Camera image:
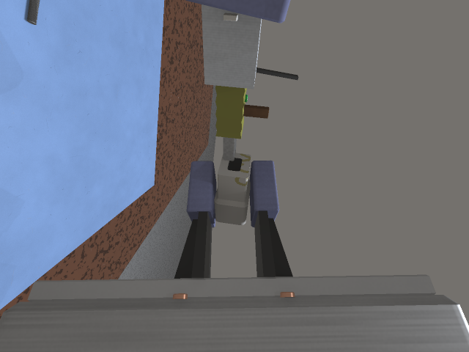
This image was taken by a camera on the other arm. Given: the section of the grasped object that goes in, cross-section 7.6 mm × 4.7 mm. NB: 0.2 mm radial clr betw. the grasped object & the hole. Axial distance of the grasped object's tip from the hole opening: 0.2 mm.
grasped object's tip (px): (229, 155)
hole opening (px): (235, 164)
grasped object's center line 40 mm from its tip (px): (233, 51)
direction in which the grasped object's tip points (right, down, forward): [-0.05, 0.73, 0.68]
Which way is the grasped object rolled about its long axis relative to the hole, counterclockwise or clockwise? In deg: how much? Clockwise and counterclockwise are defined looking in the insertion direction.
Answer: counterclockwise, 2 degrees
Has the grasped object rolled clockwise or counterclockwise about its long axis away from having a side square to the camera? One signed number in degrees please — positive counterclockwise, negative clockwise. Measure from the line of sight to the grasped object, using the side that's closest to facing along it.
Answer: -6
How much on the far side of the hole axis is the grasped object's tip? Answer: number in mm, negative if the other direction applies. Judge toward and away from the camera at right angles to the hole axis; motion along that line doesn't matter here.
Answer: 5.4
